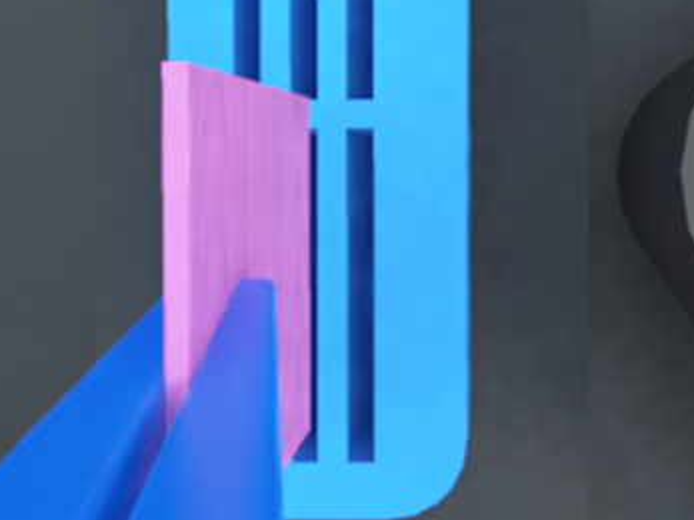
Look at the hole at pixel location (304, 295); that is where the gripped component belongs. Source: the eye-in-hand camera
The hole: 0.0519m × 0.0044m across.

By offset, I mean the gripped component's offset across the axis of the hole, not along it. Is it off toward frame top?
Yes
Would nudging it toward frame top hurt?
Yes
